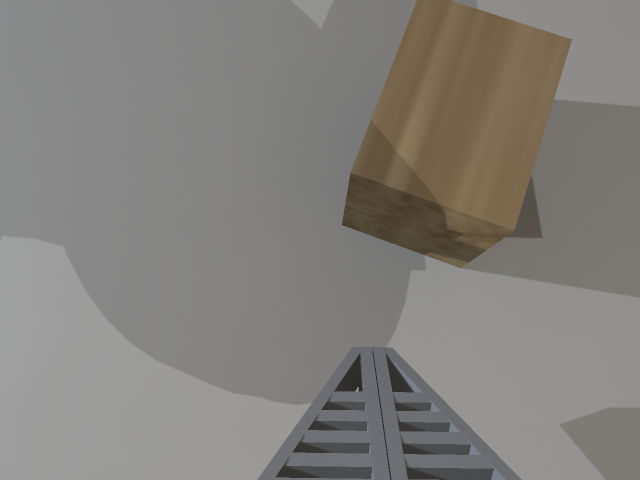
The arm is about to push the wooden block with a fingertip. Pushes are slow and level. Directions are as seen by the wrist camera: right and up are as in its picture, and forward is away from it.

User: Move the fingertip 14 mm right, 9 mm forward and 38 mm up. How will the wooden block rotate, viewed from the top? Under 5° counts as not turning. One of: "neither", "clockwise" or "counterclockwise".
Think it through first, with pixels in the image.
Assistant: The push goes from (370, 363) to (435, 169).
In the image, it goes mostly up.
The center of mass is at (442, 143). Projected to the push's height, it's at (452, 125).
The push's line passes through the center of mass.
Pushing up, through the center of mass, slides it with almost no turn.
Answer: neither
